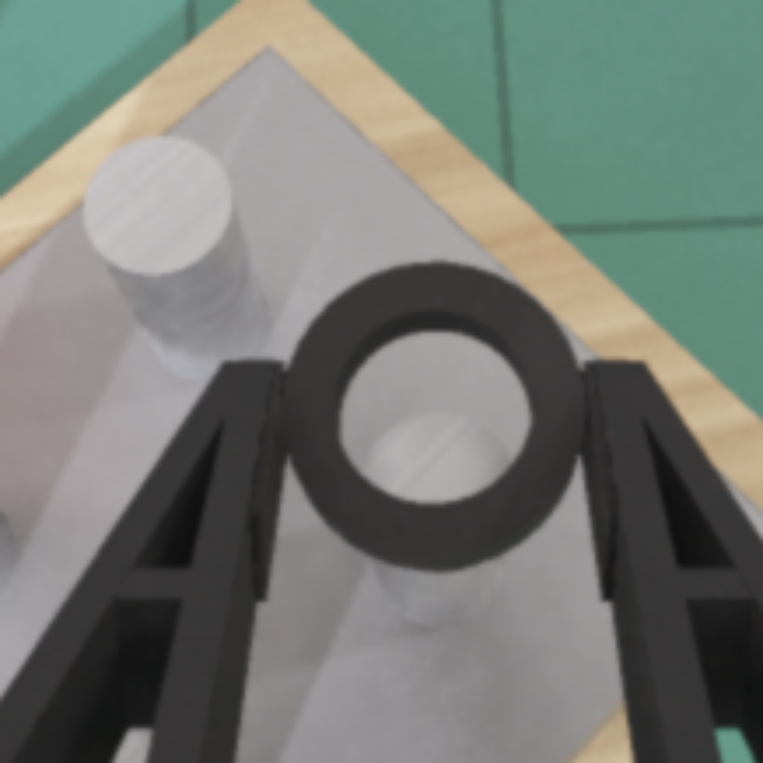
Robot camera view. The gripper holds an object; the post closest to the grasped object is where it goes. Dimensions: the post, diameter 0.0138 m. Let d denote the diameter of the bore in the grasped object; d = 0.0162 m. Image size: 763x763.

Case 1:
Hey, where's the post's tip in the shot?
[439, 491]
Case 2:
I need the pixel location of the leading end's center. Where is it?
[435, 422]
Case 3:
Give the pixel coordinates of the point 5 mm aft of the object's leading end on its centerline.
[433, 405]
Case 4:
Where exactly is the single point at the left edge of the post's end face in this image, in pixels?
[359, 491]
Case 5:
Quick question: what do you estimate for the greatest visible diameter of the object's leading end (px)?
293 px
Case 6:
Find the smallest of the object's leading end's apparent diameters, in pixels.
285 px
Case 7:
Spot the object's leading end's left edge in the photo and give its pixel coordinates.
[289, 423]
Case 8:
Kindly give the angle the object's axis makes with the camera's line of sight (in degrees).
15.6°
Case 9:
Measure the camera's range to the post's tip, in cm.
13.8 cm
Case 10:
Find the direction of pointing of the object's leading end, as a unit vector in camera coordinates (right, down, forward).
[0.04, 0.43, 0.90]
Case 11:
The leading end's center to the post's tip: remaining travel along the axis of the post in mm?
Hard to tell from nearly end-on: roughly 0 to 10 mm. A look from the side would help.
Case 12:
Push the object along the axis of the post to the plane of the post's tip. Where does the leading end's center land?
[435, 434]
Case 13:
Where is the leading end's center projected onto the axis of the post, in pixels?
[439, 480]
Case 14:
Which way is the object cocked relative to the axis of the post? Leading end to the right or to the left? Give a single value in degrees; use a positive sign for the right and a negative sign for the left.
2.1
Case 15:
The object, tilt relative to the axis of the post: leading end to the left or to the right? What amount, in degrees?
Right, 2.1°
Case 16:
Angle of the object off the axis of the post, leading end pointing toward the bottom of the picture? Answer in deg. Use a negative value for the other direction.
1.9
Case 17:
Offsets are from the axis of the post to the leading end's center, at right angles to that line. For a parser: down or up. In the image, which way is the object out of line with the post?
up
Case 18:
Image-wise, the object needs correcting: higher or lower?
Lower
